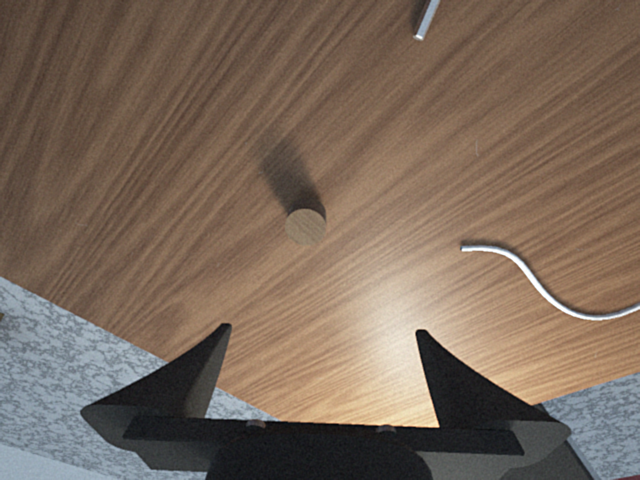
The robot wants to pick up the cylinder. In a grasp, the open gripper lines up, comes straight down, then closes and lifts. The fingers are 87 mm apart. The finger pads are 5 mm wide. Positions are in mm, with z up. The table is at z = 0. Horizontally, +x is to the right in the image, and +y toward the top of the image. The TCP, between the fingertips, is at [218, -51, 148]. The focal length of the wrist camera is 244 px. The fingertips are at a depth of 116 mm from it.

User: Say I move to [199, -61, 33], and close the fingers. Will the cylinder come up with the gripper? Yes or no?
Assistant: No

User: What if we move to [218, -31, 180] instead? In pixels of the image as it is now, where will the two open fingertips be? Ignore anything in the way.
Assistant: [185, 366] and [460, 375]

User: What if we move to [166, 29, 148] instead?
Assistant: [20, 150] and [294, 155]
